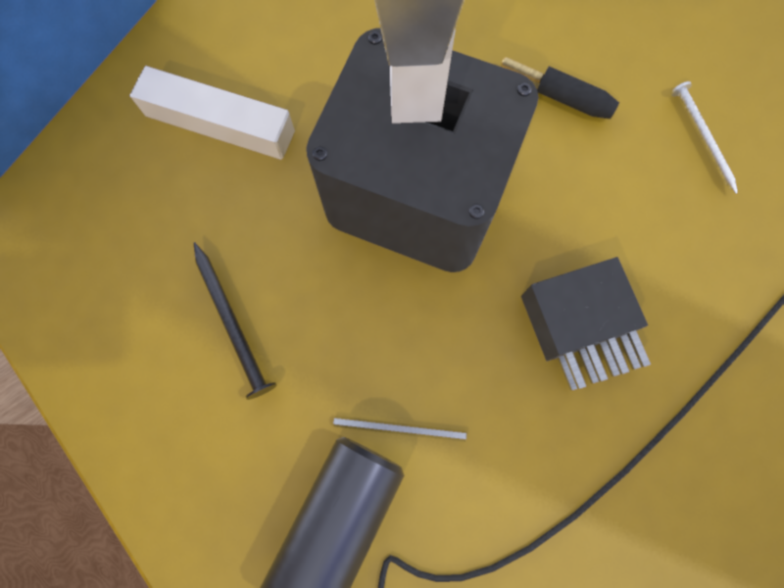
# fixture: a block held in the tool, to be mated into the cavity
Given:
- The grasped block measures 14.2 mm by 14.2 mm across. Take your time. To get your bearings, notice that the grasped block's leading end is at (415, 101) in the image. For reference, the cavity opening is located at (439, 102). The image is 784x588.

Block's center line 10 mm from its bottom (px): (416, 81)
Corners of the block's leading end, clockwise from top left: (392, 83), (435, 82), (437, 120), (394, 122)
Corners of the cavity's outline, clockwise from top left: (425, 75), (470, 90), (453, 130), (408, 114)
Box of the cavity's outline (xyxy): [408, 75, 470, 130]
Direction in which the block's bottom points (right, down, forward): [0.00, 0.24, 0.97]
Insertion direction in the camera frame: [0.00, 0.24, 0.97]
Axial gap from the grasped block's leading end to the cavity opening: 11.0 mm
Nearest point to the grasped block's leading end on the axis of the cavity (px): (442, 81)
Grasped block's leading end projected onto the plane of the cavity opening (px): (413, 121)
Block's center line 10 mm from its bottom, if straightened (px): (416, 81)
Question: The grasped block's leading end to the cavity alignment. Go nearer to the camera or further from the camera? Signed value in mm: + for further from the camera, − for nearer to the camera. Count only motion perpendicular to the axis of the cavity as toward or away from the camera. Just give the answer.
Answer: 7.7
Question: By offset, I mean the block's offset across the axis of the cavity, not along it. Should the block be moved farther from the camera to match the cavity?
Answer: Yes
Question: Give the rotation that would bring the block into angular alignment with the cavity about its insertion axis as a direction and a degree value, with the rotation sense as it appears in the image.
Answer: clockwise 24.5 deg
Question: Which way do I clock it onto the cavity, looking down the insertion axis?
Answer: Clockwise
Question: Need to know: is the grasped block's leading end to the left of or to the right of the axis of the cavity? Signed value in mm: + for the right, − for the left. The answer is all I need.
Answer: -7.4
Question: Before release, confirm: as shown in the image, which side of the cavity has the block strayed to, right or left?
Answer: Left
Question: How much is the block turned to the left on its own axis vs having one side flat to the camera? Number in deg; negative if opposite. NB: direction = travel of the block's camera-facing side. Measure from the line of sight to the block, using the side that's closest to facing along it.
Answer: -6.7
